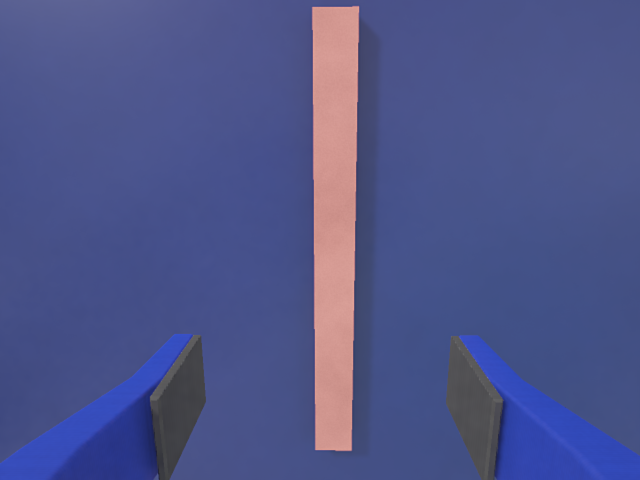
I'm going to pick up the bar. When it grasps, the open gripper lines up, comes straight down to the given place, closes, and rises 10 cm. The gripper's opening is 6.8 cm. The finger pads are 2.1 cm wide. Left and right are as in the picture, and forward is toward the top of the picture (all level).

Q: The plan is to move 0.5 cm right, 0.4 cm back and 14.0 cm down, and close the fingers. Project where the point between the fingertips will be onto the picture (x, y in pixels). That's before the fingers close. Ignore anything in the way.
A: [334, 253]

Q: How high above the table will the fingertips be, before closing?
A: 0.6 cm

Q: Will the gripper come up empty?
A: No.

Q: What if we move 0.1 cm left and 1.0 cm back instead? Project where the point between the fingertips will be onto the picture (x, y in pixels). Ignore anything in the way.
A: [322, 400]

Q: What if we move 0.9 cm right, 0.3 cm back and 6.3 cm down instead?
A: [346, 296]
